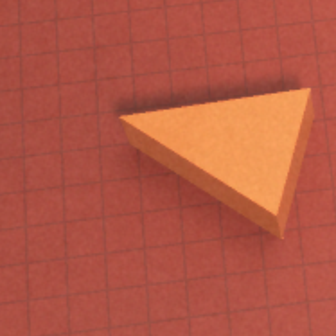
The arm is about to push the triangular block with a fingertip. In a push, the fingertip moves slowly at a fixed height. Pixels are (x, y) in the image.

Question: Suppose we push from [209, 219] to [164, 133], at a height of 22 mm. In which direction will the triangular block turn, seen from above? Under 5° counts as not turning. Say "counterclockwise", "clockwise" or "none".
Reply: clockwise
